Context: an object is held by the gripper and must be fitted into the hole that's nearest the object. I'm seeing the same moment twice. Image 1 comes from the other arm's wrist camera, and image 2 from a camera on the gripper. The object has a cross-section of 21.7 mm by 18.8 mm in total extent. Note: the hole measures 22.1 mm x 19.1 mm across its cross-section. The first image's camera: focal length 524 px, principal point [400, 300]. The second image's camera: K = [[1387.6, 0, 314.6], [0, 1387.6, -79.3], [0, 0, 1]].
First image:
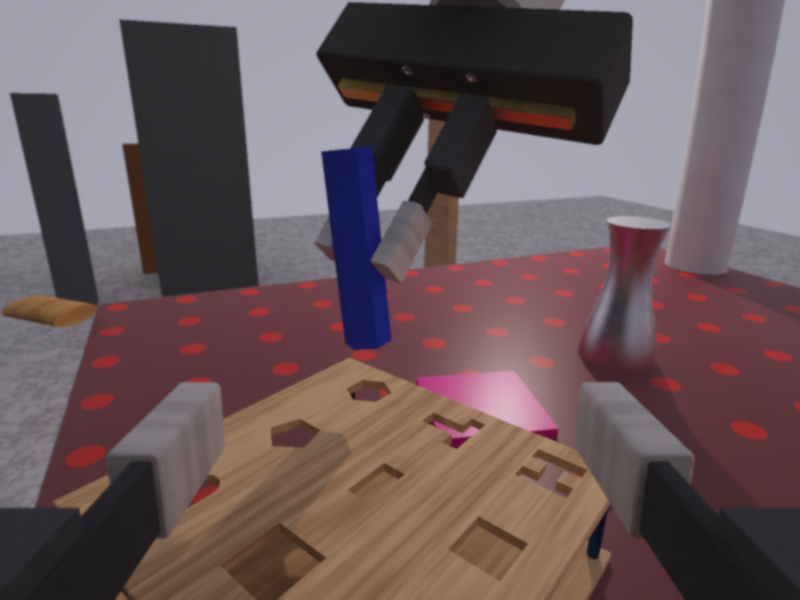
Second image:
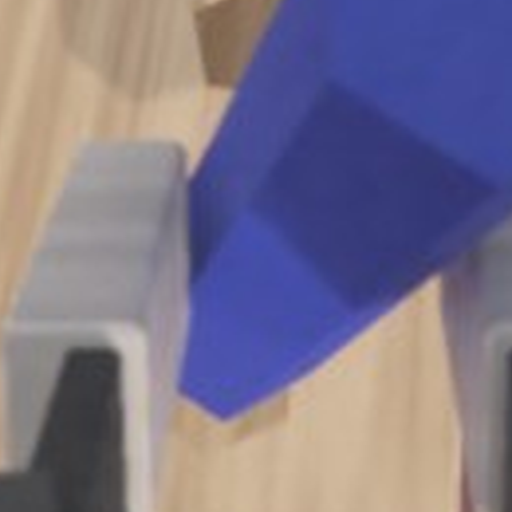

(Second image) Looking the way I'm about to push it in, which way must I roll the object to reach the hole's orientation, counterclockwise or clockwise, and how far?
Clockwise, 6°.
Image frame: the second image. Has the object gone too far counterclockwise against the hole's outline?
Yes
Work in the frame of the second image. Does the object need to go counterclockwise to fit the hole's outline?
No
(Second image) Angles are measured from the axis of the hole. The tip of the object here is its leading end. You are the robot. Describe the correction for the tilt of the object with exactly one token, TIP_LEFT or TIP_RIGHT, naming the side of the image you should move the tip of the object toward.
TIP_RIGHT
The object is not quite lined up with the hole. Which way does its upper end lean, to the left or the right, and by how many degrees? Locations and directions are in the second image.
To the right, 7°
